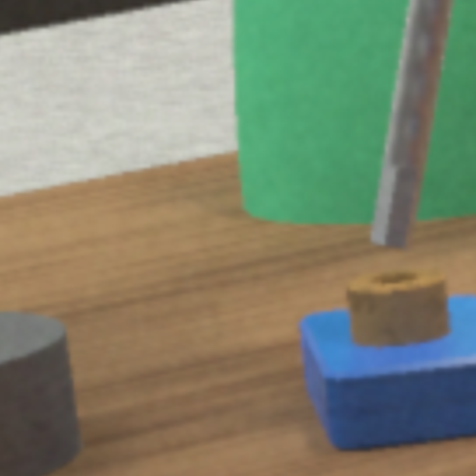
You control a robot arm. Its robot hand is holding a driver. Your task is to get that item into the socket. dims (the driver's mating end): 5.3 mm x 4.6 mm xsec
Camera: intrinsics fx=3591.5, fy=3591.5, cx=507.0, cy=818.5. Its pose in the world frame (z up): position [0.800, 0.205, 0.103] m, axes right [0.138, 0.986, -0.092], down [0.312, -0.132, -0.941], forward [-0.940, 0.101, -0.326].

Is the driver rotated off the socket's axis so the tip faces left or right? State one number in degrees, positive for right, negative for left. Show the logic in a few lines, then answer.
Tip at (390, 247)
20 mm back along its center line: (417, 85)
If it were straight, that would be at (373, 85)
The difference has a component of 43.7 px right
At about 8.15 px/mm, that's 43.7 / 8.15 = 5.4 mm
Its tail end leans asin(5.4 / 20) = 16° that way, so its tip points left
Answer: -16
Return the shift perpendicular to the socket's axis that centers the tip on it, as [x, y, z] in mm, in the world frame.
[0.0, 0.2, 0.0]
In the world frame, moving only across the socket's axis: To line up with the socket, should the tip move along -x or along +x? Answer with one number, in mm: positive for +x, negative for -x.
0.0
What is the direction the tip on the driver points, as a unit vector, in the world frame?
[0.07, -0.28, -0.96]
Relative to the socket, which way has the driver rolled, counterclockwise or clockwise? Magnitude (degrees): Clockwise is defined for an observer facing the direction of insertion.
Unclear from this view: probably between 19° clockwise and 20° counterclockwise. A closer look or another angle would help.
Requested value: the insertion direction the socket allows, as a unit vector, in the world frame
[0.00, 0.00, -1.00]
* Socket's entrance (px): (395, 278)
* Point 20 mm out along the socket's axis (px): (378, 117)
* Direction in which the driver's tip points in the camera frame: [-0.17, 0.96, 0.22]
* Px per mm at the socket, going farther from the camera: 1.5
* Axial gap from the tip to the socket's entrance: 3.9 mm
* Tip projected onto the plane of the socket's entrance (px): (393, 278)
